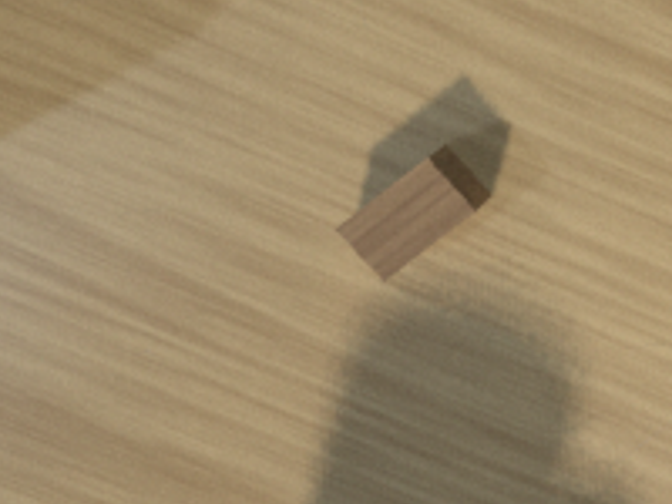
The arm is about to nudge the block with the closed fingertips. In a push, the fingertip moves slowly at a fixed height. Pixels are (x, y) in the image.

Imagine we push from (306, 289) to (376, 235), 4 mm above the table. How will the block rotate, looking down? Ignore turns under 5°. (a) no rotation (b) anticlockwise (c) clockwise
a
